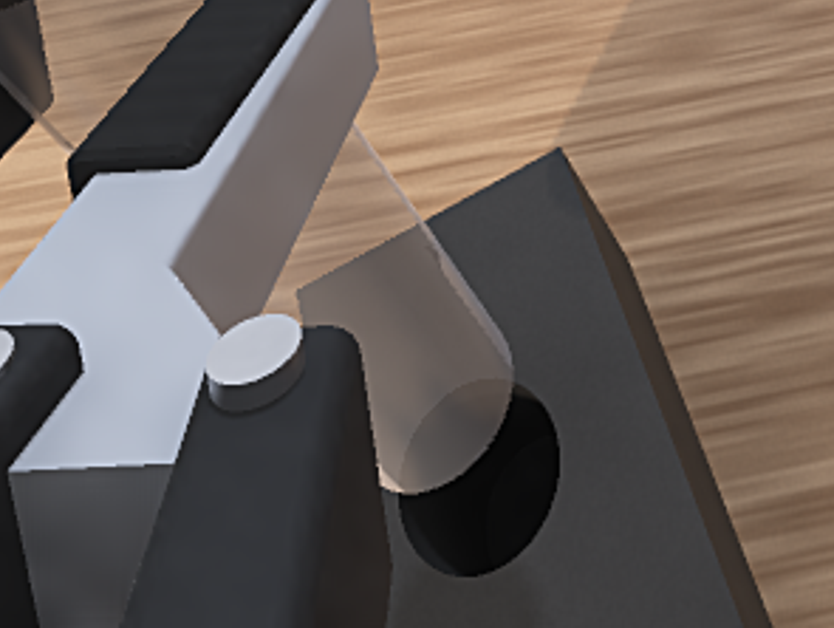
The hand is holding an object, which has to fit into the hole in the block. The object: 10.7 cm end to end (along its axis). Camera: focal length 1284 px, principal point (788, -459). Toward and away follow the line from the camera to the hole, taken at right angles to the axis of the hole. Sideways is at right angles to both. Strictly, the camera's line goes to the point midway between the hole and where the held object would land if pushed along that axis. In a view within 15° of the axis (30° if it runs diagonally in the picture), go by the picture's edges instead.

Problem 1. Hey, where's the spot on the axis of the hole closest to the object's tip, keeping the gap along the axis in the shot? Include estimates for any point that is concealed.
(437, 449)
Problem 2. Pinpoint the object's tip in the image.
(437, 401)
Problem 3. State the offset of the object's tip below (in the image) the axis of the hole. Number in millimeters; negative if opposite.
-4.0
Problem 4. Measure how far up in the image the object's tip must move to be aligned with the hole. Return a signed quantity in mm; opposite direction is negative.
-4.0
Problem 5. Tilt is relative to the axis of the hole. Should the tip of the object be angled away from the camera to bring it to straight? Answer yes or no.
yes
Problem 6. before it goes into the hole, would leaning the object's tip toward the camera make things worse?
yes
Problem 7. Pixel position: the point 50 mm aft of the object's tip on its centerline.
(261, 183)
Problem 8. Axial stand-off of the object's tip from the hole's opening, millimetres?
20.9 mm
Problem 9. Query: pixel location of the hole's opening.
(479, 473)
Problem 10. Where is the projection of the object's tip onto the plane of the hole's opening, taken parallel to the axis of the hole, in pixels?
(478, 429)
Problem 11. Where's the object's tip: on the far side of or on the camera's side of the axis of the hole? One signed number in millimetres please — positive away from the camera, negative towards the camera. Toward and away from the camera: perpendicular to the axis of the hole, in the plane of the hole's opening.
2.9
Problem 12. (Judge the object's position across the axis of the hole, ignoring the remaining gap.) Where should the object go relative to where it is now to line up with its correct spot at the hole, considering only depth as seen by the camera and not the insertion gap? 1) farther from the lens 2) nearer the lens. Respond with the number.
2
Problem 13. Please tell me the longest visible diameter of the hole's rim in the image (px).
203 px
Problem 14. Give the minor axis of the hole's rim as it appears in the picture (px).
155 px
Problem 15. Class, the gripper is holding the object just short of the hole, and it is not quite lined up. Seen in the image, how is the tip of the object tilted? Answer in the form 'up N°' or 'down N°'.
down 8.3°
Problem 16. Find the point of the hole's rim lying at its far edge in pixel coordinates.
(414, 432)
